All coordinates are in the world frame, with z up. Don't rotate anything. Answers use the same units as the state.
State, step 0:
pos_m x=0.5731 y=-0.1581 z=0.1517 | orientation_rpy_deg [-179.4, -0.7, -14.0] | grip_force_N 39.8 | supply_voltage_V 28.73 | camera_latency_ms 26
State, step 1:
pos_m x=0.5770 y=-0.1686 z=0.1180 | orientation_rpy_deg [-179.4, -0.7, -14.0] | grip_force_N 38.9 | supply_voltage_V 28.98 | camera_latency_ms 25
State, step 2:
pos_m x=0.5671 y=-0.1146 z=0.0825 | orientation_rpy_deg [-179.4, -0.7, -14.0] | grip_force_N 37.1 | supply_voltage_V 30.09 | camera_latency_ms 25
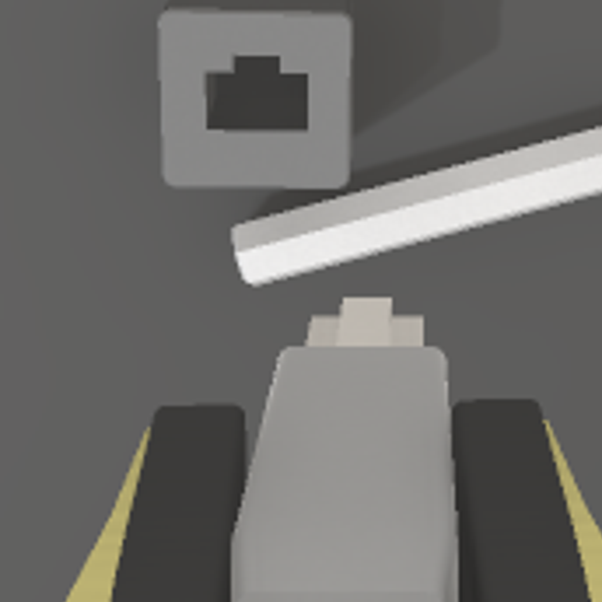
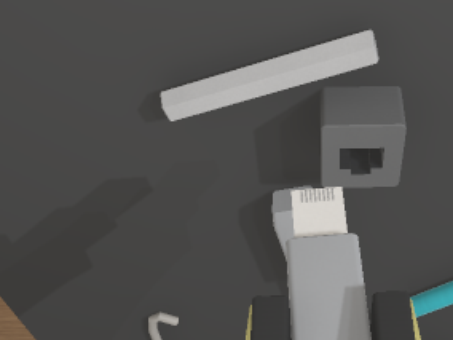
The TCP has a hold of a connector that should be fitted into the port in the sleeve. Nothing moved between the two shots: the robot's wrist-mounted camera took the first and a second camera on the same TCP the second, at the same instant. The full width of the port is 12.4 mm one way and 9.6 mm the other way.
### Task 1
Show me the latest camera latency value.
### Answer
25 ms

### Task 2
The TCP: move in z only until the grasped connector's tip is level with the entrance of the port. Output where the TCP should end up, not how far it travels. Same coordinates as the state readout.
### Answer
x=0.5671 y=-0.1146 z=0.0501

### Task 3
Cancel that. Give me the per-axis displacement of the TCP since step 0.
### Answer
x=-0.0060 y=0.0435 z=-0.0692

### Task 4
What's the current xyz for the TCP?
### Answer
x=0.5671 y=-0.1146 z=0.0825

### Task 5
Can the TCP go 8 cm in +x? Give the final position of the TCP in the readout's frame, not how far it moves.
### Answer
x=0.6471 y=-0.1146 z=0.0825
